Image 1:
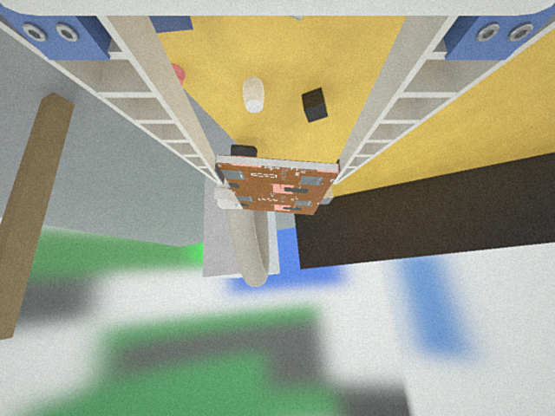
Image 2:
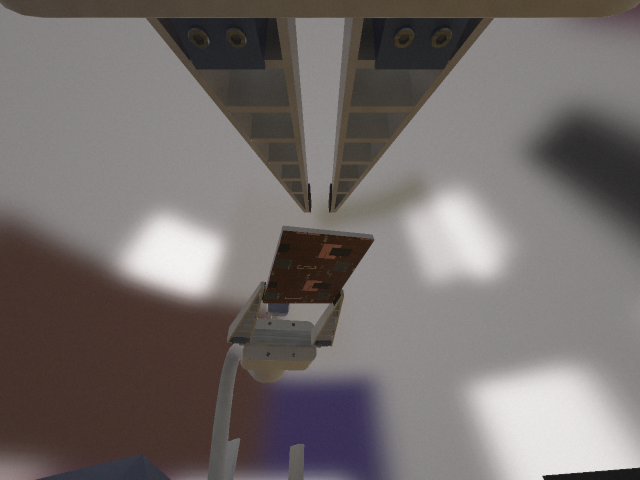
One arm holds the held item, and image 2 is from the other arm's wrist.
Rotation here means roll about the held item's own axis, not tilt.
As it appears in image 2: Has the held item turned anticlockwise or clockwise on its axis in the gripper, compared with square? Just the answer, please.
anticlockwise

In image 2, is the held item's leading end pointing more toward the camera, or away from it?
toward

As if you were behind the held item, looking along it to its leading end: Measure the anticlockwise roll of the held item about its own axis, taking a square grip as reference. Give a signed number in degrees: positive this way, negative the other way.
-5

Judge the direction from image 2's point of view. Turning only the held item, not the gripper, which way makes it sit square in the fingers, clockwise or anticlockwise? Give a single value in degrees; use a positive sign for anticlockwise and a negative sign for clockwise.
-5
